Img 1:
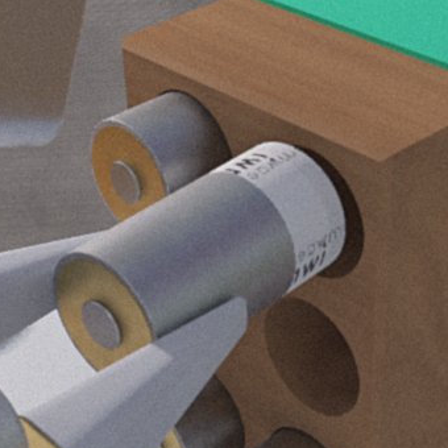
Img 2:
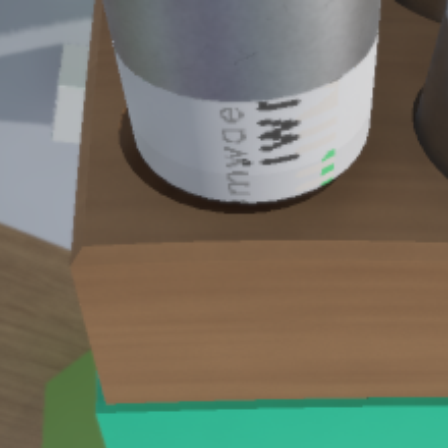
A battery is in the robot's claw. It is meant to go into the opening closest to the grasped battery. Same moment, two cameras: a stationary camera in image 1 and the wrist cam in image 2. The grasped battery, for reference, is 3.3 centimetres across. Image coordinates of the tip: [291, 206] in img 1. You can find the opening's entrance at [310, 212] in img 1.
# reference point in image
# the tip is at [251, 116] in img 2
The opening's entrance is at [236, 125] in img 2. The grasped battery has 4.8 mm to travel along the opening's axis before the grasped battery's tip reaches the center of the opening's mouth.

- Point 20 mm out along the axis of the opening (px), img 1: [250, 244]
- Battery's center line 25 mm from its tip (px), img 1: [220, 250]
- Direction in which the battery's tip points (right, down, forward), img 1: [0.67, -0.44, 0.60]
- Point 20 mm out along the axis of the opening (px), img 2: [240, 19]
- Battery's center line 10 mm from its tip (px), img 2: [247, 63]
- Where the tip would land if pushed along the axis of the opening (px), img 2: [249, 140]
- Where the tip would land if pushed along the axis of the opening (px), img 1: [305, 198]
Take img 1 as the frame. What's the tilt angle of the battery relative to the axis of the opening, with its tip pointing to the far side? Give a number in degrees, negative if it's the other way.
+3.6
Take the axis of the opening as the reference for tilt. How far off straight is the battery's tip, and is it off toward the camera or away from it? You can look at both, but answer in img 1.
3.6°, away from the camera
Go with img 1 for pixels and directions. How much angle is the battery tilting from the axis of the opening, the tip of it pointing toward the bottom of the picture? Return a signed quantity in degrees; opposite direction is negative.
-3.3
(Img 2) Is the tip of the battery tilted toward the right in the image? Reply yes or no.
yes
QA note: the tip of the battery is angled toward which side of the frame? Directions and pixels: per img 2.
Right
